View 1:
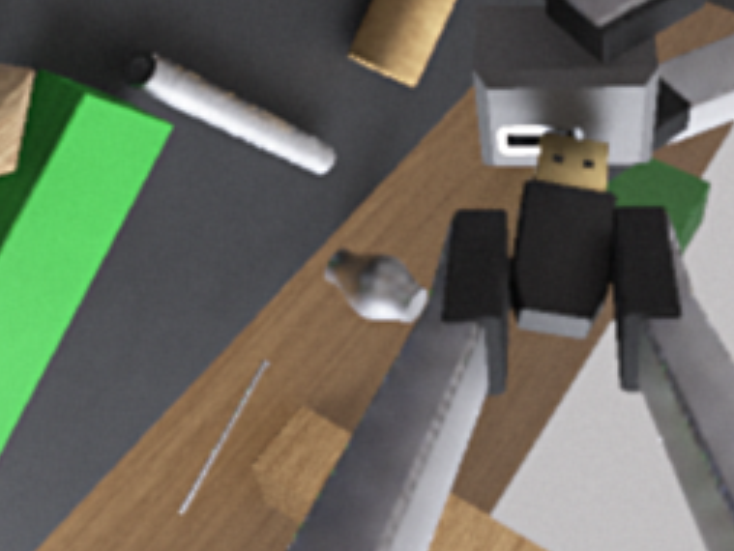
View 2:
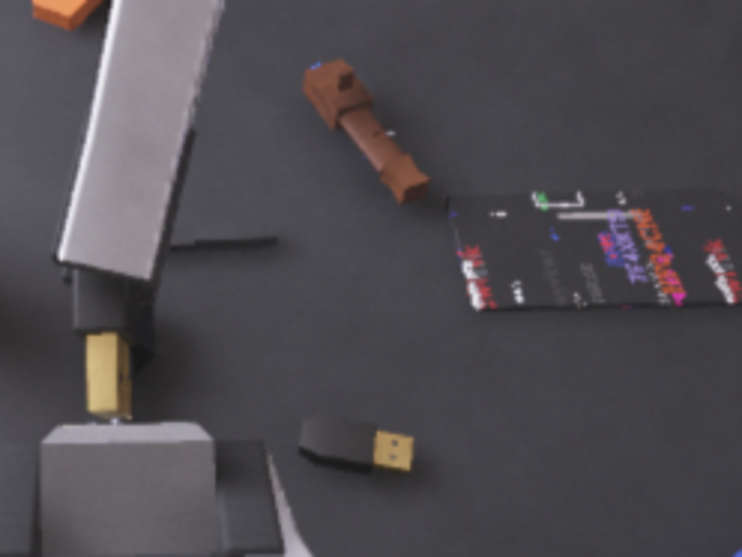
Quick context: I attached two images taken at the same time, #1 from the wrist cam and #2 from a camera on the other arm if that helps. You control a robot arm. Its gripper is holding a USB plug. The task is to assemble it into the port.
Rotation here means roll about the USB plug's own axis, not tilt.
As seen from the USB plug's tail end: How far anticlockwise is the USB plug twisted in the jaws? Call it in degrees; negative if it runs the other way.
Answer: -9

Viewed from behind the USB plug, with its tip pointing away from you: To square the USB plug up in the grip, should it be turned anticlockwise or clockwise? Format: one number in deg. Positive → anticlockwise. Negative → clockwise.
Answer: +9

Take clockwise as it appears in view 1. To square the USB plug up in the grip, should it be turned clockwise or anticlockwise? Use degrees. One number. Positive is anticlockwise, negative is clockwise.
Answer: +9

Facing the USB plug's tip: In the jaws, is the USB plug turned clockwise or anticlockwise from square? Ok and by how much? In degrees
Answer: 9° anticlockwise
